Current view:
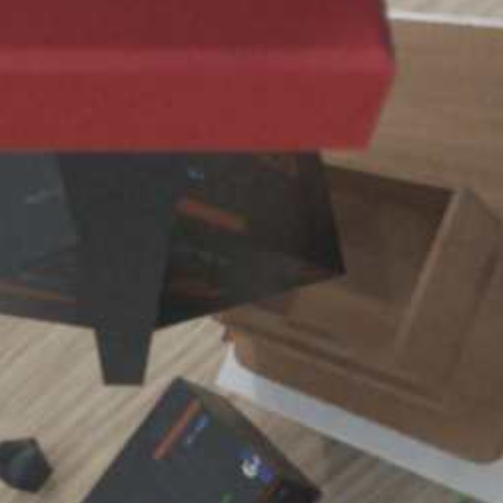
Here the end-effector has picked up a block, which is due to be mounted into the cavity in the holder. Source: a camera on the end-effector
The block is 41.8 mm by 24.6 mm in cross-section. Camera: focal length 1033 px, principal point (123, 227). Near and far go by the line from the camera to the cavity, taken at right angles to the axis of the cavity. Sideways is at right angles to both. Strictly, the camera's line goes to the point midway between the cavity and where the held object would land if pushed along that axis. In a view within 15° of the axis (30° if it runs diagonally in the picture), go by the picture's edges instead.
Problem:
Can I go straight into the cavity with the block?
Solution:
Not yet. Swing the block's rear end 8 degrees toward the top of the picture and 8 degrees further from the camera, pivoting on its leading end. Roll it 32 degrees clockwise, as seen from its rear end. Shift the block 8.3 mm toward the top of the picture and 5.3 mm nearer to the camera. Then guide it straight in.

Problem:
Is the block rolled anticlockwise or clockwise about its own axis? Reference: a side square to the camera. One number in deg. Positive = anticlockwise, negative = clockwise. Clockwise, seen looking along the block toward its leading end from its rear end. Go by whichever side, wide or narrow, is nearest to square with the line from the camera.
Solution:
+32
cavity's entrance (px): (307, 239)
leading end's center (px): (224, 239)
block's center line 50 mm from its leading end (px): (33, 178)
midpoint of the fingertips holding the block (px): (123, 246)
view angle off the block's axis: 33 degrees
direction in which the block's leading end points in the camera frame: [0.60, 0.18, 0.78]
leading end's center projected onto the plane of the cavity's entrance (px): (262, 264)
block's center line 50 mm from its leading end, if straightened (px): (31, 116)
